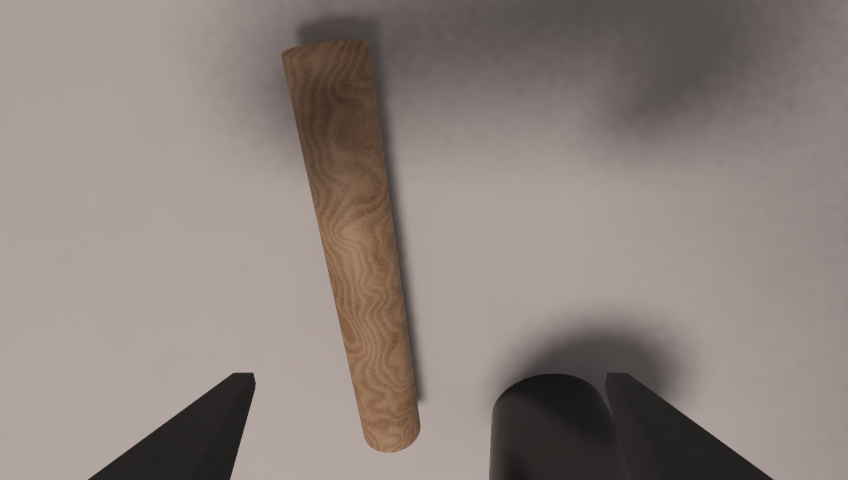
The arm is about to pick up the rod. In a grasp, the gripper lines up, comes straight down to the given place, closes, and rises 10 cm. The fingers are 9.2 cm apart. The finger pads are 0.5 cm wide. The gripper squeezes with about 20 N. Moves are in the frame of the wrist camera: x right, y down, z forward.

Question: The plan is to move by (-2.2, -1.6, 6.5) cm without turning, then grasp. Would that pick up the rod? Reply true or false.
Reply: false
